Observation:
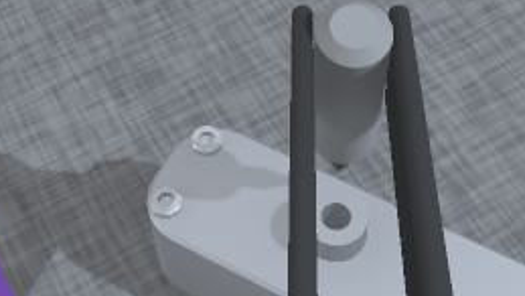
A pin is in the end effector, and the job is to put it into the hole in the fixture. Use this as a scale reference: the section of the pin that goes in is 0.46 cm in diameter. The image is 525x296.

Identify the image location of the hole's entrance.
(336, 216)

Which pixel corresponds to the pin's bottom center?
(338, 169)

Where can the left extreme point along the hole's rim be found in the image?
(321, 215)

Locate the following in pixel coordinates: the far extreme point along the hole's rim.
(336, 202)

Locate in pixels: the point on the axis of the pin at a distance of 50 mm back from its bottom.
(353, 38)

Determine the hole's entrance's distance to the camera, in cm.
22.1 cm

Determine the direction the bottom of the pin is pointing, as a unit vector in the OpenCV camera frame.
[0.04, 0.53, 0.85]

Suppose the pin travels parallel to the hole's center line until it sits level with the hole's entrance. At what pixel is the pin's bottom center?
(338, 173)

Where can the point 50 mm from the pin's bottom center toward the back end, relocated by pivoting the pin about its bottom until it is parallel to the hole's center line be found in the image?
(344, 2)

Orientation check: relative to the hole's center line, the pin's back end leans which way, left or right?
Right

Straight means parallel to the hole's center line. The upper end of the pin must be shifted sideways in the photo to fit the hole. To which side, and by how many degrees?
Left, 2°

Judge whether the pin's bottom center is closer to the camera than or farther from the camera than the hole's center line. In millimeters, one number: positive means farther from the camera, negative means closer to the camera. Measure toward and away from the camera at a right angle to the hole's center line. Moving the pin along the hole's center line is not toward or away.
8.6

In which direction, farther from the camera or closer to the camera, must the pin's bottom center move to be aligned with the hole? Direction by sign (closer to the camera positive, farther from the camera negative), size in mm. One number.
8.6

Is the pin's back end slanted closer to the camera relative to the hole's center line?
Yes

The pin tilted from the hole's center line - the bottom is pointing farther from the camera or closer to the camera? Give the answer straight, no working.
Farther
